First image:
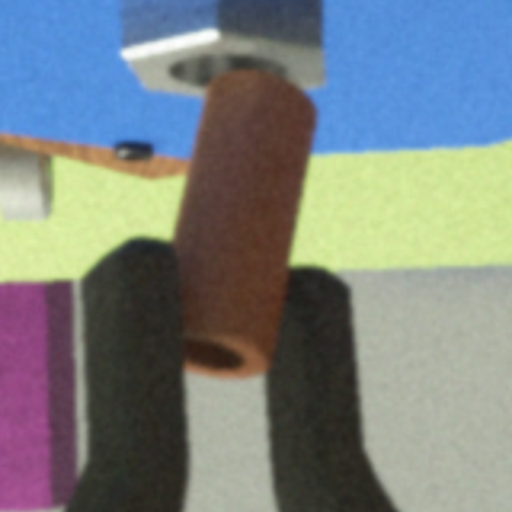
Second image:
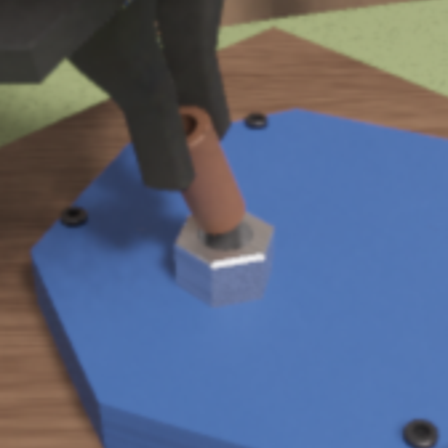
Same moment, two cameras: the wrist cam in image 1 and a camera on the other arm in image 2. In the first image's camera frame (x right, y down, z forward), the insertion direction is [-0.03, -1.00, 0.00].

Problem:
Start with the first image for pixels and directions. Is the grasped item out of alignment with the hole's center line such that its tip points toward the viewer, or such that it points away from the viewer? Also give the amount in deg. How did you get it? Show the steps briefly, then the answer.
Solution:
If it were straight, the grasped item would be seen about 75° from end-on
It's seen about 56° from end-on
Its rear end leans 75 - 56 = 19° toward the viewer, so its tip points away from the viewer
So: away, 19°
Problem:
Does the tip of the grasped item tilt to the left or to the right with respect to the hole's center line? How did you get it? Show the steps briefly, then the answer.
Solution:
Tip at [262, 107]
20 mm back along its center line: [223, 284]
If it were straight, that would be at [267, 307]
The difference has a component of 42.3 px to the left
At about 10.41 px/mm, that's 42.3 / 10.41 = 4.1 mm
Its rear end leans asin(4.1 / 20) = 12° that way, so its tip points to the right
So: right
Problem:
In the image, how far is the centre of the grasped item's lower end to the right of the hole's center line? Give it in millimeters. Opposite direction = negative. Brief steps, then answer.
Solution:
Tip at [262, 107], hole at [229, 72]
Gap along the axis ≈ 3.6 mm
Pushed straight in, it lands at [261, 71]
Its miss has a component of 31.9 px to the right
Scale that way ≈ 10.08 px/mm
Offset = 31.9 / 10.08 = 3.2 mm
So: 3.2
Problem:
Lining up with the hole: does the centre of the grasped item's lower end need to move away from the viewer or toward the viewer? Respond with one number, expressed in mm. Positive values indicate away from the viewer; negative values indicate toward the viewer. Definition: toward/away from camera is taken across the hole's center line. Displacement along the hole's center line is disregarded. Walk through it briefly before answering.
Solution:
The first image: tip at [262, 107], hole at [229, 72]
The second image: tip at [219, 212], hole at [225, 234]
Let g be the gap along the axis, d the offset away from the first image's camera, and s the offset to the right in the first image
s ≈ 3.2 mm
In the first image it looks 3.2 mm out along the axis: 0.96 g + 0.29 d = 3.2
In the second image it looks -1.2 mm across the axis (right is positive): 0.98 d - 0.21 s = -1.2
Solving: g = 3.5 mm, d = -0.5 mm
So: 0.5
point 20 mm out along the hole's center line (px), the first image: [234, 273]
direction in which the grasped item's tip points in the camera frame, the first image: [0.14, -0.93, 0.35]
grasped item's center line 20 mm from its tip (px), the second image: [192, 151]
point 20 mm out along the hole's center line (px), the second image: [226, 154]
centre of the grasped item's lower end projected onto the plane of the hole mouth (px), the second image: [219, 225]
